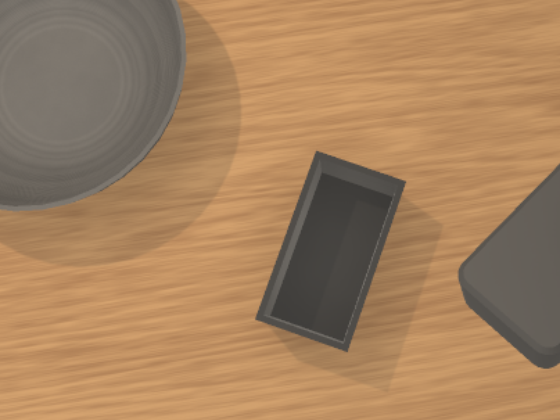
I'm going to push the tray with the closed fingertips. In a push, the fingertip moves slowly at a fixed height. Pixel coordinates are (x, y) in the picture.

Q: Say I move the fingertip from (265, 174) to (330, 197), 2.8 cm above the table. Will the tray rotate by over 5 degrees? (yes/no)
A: yes
